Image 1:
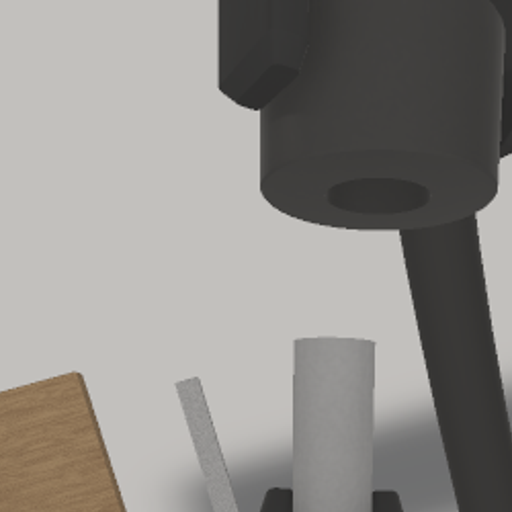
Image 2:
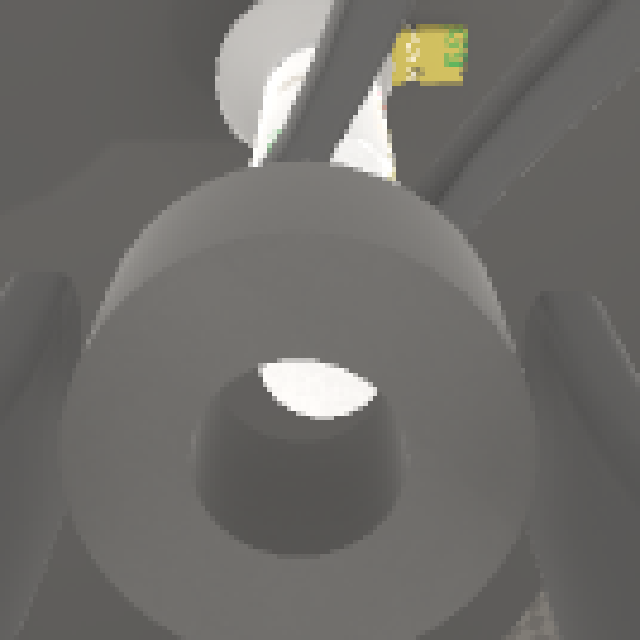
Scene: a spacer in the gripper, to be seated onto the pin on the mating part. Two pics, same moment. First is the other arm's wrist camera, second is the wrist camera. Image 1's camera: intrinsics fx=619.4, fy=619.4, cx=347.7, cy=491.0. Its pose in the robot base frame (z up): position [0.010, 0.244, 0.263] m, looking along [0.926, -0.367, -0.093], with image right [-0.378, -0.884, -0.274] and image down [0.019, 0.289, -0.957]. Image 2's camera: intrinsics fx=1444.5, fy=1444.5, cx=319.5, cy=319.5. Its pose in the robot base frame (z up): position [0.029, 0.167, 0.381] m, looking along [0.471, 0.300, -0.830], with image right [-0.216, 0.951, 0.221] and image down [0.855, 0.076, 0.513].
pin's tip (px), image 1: (334, 342)
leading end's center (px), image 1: (378, 197)
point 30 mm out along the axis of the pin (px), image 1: (338, 119)
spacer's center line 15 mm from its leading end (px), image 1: (380, 75)
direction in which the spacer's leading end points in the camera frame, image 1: [-0.02, 0.99, 0.13]
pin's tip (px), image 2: (323, 357)
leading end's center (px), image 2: (301, 358)
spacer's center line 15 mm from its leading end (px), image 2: (299, 442)
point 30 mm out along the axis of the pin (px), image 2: (324, 517)
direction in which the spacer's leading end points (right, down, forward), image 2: [0.00, -0.35, 0.94]
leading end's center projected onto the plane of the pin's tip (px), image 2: (304, 280)
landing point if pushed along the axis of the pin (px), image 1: (374, 338)
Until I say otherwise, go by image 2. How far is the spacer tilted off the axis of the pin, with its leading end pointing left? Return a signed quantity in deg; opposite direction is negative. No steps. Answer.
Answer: 0
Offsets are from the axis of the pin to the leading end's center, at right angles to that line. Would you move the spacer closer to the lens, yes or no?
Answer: No
